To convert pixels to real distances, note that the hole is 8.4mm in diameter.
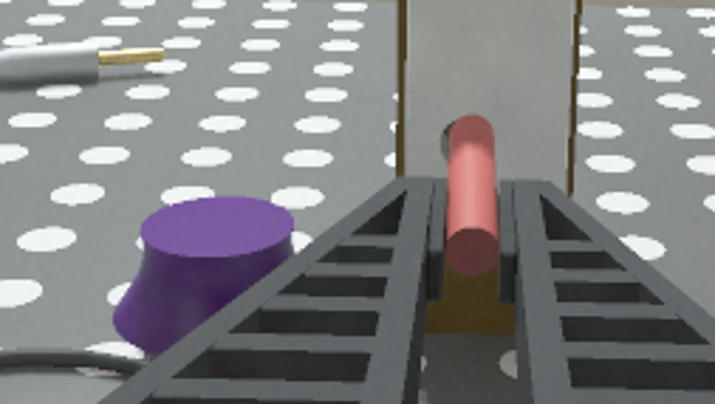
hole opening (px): x=467, y=144
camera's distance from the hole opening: 20.7 cm
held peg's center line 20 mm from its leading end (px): x=472, y=188
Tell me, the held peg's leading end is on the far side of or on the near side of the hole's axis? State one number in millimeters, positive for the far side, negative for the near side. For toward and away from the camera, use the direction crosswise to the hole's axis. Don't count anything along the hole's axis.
-4
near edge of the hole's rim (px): x=468, y=118
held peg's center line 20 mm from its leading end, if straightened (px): x=470, y=187
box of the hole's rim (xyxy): [439, 118, 494, 170]
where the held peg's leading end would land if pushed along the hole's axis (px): x=472, y=119
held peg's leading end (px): x=471, y=135
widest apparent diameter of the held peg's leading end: 44 px
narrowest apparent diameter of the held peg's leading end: 41 px
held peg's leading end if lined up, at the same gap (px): x=466, y=161
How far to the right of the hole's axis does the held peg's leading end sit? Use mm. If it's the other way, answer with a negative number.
1
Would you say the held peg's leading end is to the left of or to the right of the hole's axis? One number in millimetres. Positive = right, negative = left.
1
